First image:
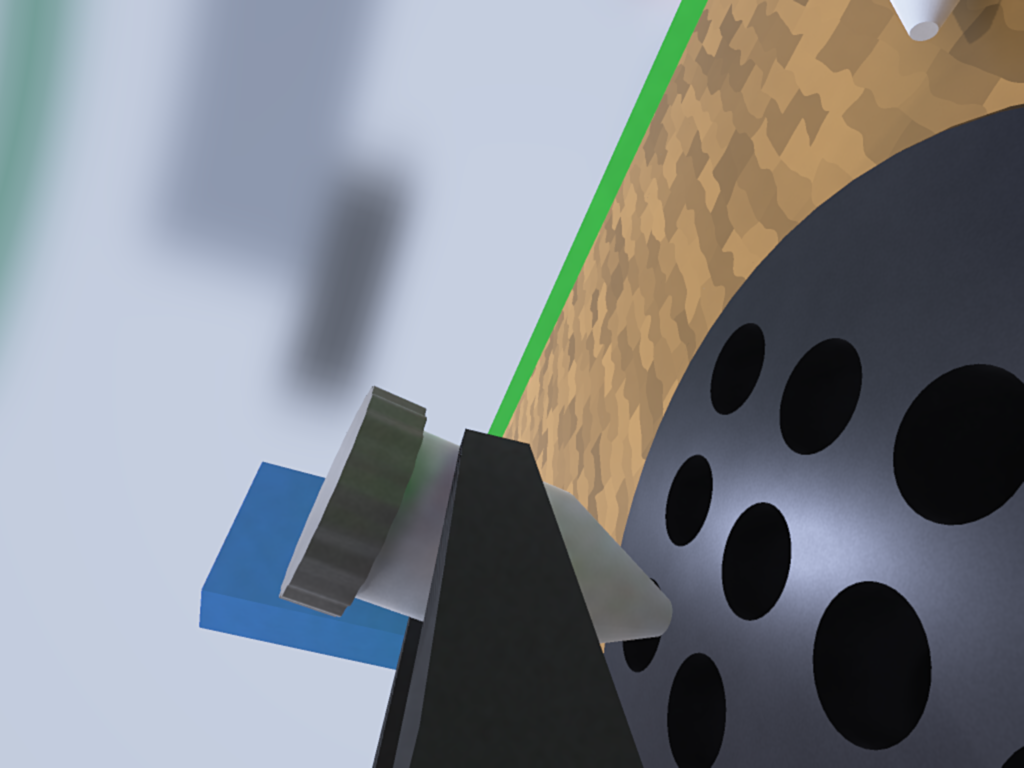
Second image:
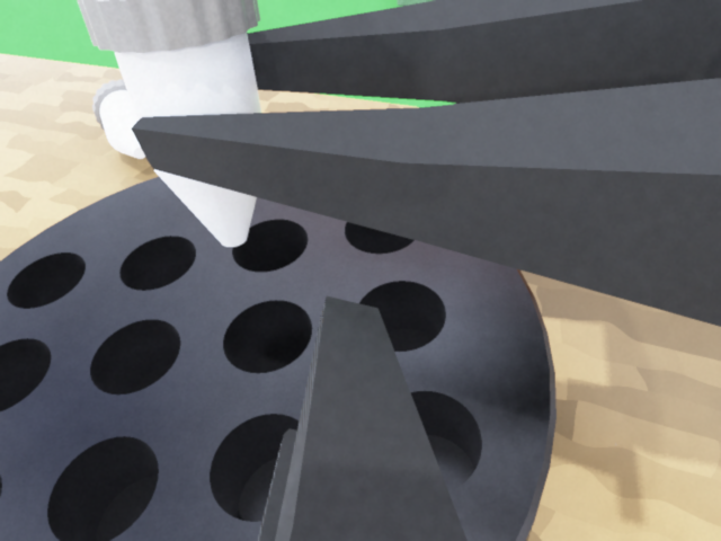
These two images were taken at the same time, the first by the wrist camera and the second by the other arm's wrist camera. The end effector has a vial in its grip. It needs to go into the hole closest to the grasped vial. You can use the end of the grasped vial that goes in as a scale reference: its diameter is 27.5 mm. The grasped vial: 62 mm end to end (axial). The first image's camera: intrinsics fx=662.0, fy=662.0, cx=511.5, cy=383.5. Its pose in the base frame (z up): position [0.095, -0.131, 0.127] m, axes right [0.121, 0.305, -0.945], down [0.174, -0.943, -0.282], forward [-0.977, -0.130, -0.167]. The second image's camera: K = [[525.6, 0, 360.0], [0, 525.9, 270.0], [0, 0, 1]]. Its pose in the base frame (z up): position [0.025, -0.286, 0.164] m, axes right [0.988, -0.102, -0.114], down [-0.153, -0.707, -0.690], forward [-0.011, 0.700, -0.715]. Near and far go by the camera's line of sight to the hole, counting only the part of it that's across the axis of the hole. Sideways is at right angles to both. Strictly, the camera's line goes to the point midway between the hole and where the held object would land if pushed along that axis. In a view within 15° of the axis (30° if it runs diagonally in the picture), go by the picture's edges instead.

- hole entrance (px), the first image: [865, 661]
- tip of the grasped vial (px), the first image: [660, 616]
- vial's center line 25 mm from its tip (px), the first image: [536, 568]
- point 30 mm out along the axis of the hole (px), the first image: [724, 626]
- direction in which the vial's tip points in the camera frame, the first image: [0.88, 0.41, 0.24]
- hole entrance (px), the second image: [267, 334]
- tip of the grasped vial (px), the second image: [234, 239]
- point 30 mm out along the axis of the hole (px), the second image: [242, 272]
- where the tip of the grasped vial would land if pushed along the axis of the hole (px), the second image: [271, 335]
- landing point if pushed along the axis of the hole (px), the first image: [868, 667]
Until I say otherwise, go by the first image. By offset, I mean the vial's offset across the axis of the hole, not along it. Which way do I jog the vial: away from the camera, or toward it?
away
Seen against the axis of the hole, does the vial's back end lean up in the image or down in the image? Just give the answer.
up
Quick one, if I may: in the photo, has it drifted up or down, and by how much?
Down, 1 mm
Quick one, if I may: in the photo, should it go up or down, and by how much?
Up, 1 mm
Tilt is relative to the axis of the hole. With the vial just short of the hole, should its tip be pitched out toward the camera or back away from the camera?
Out toward the camera
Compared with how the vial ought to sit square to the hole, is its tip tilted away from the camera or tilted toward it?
Away from the camera
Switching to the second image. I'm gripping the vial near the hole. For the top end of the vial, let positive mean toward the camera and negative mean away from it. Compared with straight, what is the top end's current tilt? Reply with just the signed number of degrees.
-7
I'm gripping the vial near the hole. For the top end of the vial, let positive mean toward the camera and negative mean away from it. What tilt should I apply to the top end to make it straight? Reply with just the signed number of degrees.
7
